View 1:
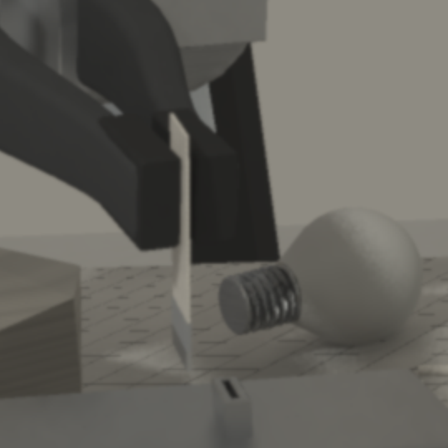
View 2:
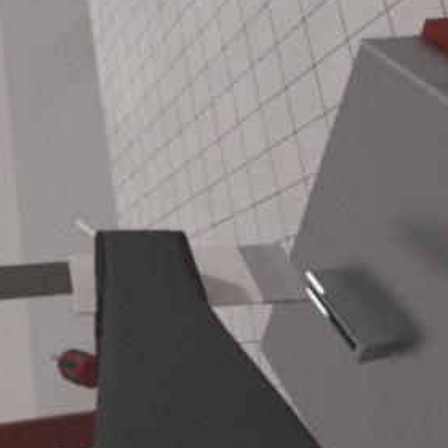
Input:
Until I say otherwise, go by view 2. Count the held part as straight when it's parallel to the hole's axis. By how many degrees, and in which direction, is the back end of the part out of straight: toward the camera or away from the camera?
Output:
6.7°, away from the camera
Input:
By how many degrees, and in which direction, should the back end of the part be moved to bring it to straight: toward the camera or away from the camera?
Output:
6.7°, toward the camera
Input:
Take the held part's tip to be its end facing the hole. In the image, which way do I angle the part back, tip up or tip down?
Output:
Tip up
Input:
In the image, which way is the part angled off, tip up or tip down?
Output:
Tip down
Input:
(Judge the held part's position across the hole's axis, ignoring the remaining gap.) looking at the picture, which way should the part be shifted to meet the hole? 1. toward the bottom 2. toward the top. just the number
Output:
1
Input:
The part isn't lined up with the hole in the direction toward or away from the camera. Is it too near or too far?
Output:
Too near
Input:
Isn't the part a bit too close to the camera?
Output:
Yes
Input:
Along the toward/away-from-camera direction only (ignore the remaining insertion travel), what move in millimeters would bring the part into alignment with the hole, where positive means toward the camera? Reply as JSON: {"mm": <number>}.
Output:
{"mm": -4.3}
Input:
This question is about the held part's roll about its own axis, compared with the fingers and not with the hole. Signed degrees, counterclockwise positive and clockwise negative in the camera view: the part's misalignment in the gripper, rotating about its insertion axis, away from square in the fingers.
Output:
-10.6°
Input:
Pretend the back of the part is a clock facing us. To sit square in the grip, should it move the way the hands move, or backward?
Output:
It should move backward, 10.6°.
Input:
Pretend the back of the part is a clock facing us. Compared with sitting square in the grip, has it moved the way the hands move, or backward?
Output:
It has moved the way the hands move, 10.6°.
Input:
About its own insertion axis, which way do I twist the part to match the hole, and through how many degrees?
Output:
Clockwise, through 3.5 degrees.
